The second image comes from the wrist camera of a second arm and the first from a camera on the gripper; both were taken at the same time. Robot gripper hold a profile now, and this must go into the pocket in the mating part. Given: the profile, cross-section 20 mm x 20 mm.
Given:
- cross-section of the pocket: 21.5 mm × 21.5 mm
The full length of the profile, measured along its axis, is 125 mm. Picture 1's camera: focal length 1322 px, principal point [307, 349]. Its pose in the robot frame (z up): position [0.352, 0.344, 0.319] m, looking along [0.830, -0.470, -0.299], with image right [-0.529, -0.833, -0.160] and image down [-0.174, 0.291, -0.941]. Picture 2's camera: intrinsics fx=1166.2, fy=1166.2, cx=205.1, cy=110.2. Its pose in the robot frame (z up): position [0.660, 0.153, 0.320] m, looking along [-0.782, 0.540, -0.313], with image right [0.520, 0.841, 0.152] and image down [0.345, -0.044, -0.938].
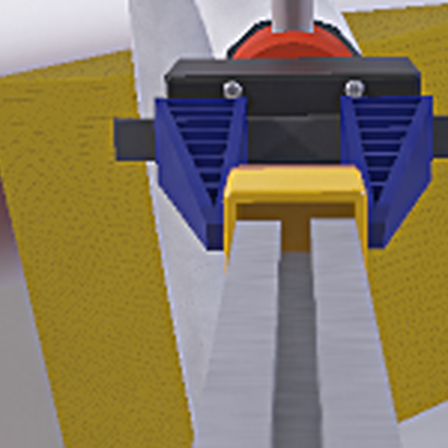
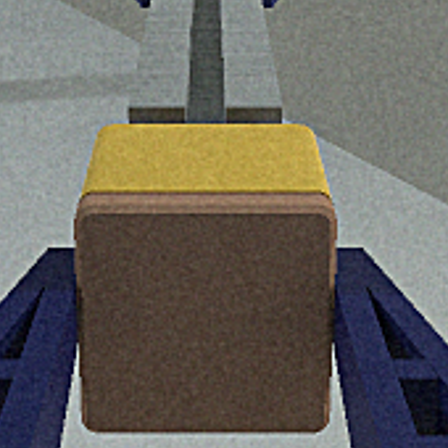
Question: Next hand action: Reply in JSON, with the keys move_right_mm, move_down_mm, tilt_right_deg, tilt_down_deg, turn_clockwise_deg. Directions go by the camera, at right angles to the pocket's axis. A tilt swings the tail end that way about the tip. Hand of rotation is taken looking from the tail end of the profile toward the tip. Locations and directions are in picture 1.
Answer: {"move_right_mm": 0.0, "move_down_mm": 0.4, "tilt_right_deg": 0, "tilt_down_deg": 0, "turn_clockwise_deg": 0}
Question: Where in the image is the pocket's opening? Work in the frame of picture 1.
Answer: [296, 260]
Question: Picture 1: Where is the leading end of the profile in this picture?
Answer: [296, 277]
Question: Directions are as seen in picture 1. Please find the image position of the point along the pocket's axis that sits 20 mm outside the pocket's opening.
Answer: [296, 289]
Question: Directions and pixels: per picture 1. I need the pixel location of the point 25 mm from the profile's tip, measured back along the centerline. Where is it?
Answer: [296, 319]
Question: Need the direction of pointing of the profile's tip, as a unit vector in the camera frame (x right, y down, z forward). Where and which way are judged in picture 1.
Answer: [-0.01, -0.31, 0.95]
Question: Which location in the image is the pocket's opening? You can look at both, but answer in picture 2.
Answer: [205, 224]
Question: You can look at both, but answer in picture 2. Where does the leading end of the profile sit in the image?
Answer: [205, 179]
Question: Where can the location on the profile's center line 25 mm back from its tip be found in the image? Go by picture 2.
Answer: [205, 118]
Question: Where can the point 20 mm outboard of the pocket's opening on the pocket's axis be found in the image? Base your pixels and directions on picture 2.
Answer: [205, 165]
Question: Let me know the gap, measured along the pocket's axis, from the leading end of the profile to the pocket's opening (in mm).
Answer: 13.9
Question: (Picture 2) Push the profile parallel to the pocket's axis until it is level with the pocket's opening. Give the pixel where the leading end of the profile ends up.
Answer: [205, 221]
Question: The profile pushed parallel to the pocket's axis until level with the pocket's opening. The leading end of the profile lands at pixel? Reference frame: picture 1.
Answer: [296, 258]
